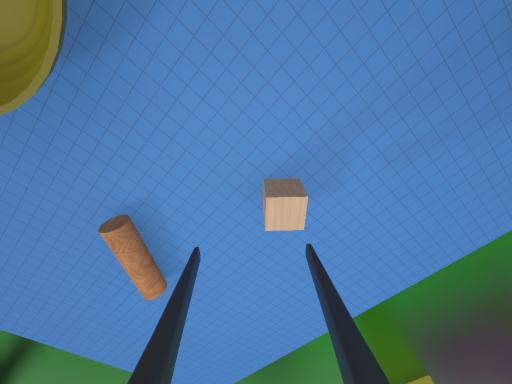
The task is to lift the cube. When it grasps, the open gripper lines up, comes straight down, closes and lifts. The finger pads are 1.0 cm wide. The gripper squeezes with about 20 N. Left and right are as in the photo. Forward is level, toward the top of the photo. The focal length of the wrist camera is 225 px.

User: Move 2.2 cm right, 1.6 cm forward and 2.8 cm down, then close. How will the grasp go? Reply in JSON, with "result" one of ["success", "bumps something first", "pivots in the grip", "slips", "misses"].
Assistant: {"result": "success"}
